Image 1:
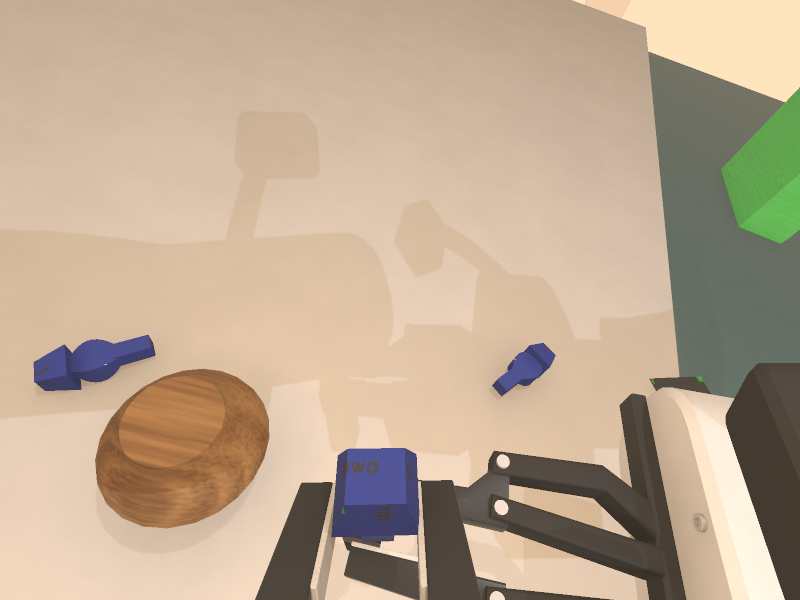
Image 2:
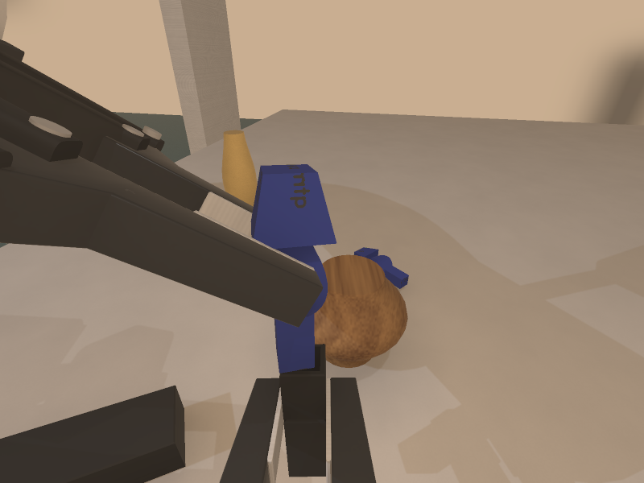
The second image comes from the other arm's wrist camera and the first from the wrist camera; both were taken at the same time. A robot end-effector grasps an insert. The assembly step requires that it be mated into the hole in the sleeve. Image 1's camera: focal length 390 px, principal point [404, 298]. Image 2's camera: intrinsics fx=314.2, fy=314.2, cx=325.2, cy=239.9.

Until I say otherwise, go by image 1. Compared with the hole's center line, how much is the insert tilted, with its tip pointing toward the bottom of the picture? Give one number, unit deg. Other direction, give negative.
1
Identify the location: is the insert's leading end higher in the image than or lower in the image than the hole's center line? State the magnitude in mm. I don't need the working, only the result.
Lower, 2.8 mm
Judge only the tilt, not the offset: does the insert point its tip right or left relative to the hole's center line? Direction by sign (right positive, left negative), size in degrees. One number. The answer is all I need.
2
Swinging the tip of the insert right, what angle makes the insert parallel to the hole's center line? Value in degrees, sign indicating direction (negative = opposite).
-2
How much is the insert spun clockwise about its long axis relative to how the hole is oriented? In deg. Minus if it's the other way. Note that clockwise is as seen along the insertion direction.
-13
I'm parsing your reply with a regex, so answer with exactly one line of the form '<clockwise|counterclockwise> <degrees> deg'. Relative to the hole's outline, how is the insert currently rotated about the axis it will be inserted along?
counterclockwise 13 deg
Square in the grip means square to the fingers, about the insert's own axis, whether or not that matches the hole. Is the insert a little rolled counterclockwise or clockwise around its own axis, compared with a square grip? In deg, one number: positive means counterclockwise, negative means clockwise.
1
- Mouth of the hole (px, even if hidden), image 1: [365, 515]
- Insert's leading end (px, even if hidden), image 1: [378, 524]
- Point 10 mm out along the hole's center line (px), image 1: [365, 509]
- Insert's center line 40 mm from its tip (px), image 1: [376, 488]
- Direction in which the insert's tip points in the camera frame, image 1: [-0.04, 0.64, 0.77]
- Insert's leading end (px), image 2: [294, 358]
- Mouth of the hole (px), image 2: [303, 358]
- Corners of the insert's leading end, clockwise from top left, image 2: [277, 350], [308, 345], [313, 367], [280, 373]
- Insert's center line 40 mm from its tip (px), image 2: [289, 214]
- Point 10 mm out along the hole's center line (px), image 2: [302, 329]
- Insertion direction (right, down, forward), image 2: [0.01, 0.92, 0.40]
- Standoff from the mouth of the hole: 4.1 mm
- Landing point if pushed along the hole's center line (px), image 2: [295, 370]
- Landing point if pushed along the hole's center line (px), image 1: [378, 526]
